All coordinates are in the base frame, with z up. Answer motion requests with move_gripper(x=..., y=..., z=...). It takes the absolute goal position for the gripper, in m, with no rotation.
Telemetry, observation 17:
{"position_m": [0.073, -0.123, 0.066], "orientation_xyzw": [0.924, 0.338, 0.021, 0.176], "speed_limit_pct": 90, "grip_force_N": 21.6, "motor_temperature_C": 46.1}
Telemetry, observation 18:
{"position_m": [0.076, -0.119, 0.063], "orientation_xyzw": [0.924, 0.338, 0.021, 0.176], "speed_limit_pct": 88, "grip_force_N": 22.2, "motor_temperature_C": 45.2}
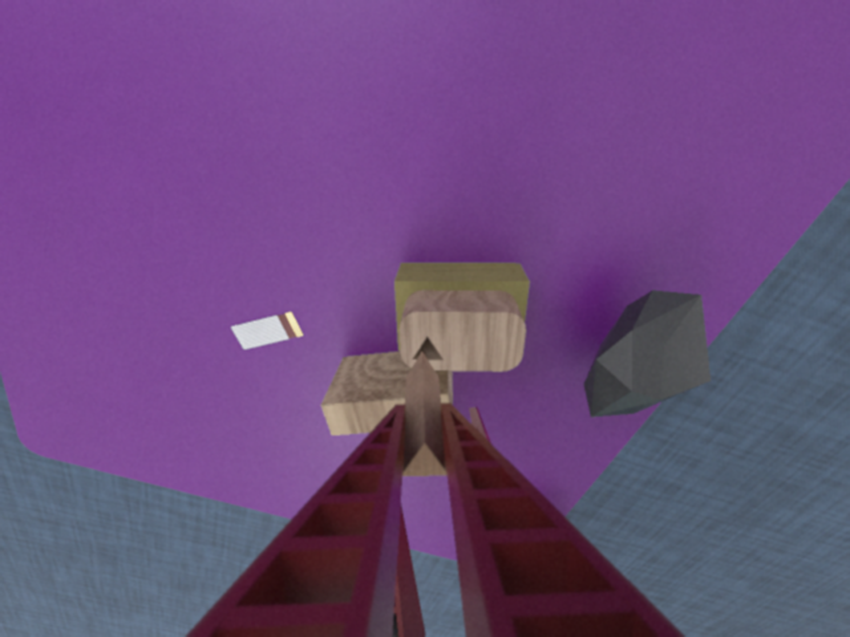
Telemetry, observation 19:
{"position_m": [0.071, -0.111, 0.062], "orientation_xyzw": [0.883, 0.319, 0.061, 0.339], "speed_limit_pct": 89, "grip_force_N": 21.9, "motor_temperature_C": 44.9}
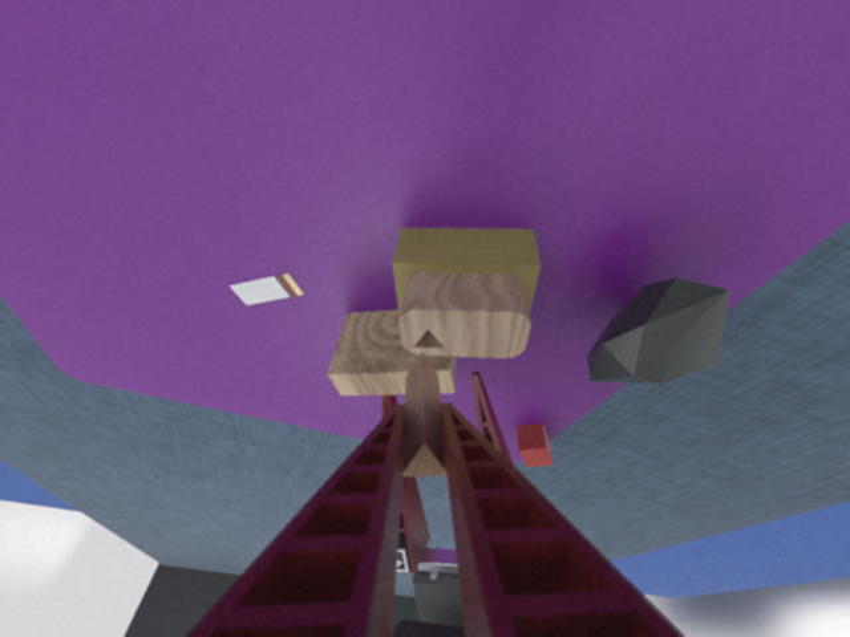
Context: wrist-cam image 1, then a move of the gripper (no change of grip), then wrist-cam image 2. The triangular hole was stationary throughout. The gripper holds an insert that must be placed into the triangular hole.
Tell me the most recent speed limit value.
89%

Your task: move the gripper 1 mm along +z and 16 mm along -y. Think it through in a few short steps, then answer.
Now at [0.071, -0.111, 0.062]
Move by [0.000, -0.016, 0.001]
x: 0.071 + 0.000 = 0.071
y: -0.111 - 0.016 = -0.127
z: 0.062 + 0.001 = 0.063
=> move_gripper(x=0.071, y=-0.127, z=0.063)

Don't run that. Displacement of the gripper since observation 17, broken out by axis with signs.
[-0.002, 0.012, -0.004]
